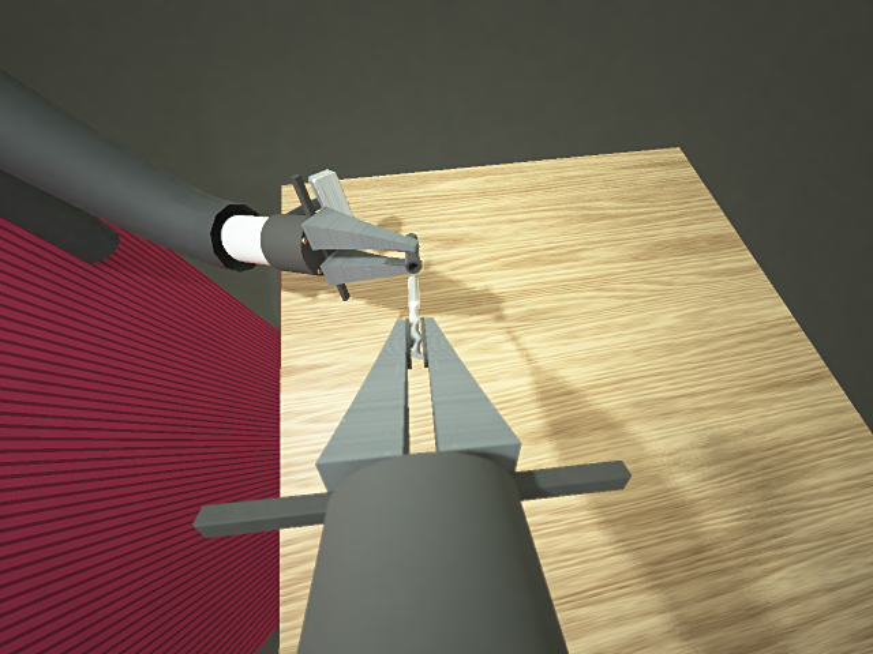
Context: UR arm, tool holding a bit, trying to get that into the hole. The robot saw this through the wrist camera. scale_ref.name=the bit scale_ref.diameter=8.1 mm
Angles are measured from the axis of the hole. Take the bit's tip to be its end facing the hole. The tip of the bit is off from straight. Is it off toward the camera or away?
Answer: away
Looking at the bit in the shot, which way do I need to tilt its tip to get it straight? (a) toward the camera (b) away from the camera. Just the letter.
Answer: a
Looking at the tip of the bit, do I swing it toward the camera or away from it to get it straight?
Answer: Toward
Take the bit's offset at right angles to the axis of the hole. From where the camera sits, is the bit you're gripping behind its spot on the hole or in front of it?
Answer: In front
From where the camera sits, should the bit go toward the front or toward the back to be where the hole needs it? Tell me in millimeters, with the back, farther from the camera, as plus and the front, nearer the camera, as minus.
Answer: +2.9 mm
